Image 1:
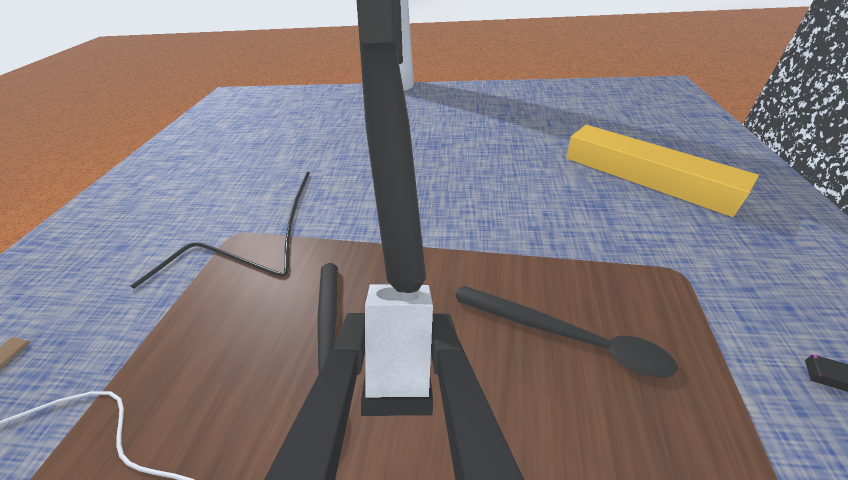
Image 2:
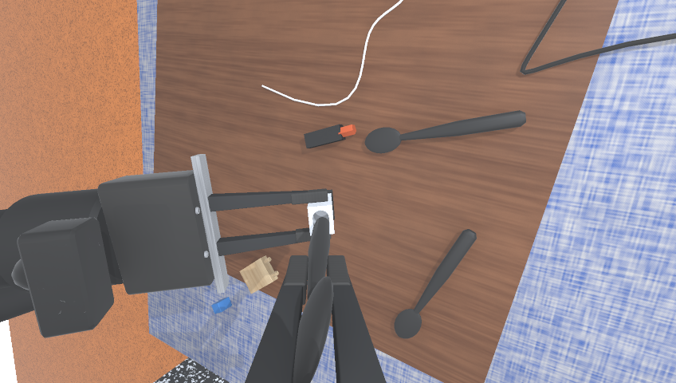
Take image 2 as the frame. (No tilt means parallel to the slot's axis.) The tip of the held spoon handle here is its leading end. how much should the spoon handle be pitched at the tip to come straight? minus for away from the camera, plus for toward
+7.9°

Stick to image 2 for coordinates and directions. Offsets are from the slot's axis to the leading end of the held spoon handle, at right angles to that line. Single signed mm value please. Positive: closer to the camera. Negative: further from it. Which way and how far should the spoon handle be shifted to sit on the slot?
2.9

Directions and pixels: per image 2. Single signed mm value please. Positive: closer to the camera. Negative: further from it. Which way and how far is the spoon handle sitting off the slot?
-2.9

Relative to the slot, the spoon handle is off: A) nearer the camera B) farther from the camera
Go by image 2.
B

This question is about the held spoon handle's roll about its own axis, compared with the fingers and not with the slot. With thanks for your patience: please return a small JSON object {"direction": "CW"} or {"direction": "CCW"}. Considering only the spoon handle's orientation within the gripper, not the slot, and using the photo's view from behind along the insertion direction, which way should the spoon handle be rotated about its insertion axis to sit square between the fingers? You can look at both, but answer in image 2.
{"direction": "CCW"}

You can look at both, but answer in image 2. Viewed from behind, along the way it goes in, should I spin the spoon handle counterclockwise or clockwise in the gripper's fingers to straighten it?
counterclockwise

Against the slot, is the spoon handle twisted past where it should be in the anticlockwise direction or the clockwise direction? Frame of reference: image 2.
clockwise
